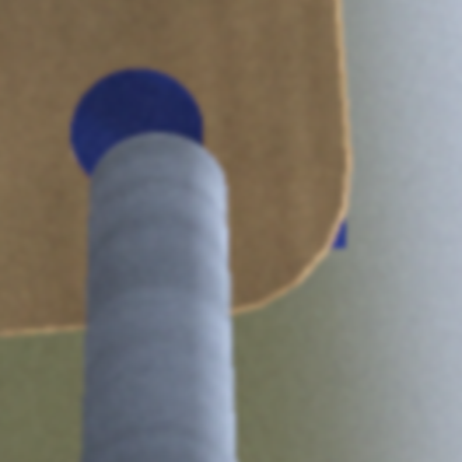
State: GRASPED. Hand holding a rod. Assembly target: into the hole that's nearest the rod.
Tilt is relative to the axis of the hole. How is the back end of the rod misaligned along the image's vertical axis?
Tilted down
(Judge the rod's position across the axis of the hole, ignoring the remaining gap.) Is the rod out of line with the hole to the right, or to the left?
right
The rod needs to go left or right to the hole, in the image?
Left
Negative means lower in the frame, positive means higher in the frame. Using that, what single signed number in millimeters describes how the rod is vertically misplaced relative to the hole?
-2.3 mm
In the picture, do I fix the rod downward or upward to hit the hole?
Fix it upward in the picture.
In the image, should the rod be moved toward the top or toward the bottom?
Top
